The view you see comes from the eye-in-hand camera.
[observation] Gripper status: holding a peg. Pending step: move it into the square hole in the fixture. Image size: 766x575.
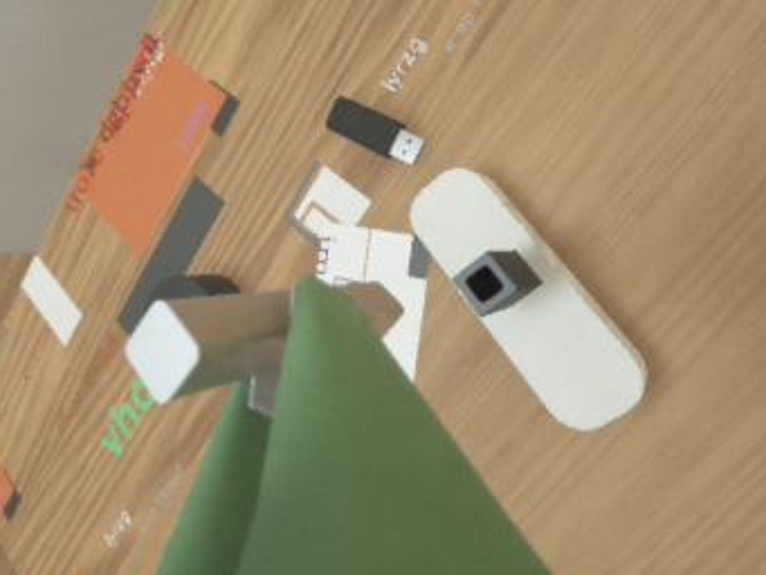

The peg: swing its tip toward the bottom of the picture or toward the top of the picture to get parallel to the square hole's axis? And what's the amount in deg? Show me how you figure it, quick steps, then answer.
Tip at (377, 310)
50 mm back along its center line: (193, 345)
If it were straight, that would be at (193, 348)
The difference has a component of 2.7 px toward the top of the picture
At about 8.75 px/mm, that's 2.7 / 8.75 = 0.3 mm
Its back end leans asin(0.3 / 50) = 0° that way
So: 0°

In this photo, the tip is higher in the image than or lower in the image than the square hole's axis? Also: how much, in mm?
lower, 1.1 mm

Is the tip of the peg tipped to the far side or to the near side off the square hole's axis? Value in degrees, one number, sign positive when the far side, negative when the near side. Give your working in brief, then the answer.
If it were straight, the peg would be seen about 26° from end-on
It's seen about 26° from end-on
Its back end leans 26 - 26 = 0°
So: 0

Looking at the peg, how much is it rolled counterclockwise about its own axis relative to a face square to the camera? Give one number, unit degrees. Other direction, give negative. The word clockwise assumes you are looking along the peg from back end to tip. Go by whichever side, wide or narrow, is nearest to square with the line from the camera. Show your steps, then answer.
Across its tip, its midline runs from (361, 294) to (393, 326)
Square to the camera, that would run from (372, 287) to (382, 333)
So it's rolled about 36° counterclockwise
So: 36

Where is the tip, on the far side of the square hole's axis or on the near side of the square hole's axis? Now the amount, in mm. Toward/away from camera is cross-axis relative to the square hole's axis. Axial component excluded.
near side, 4.0 mm

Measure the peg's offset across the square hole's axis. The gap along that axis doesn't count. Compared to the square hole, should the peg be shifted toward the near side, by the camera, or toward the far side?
Toward the far side, 4.0 mm.

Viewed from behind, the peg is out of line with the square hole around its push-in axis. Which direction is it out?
Counterclockwise
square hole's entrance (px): (484, 284)
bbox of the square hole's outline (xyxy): [464, 264, 504, 304]
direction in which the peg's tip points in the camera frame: [0.54, 0.08, 0.84]
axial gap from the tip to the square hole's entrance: 86.1 mm
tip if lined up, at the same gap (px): (357, 307)
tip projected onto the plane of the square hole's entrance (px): (497, 285)
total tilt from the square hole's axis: 0°
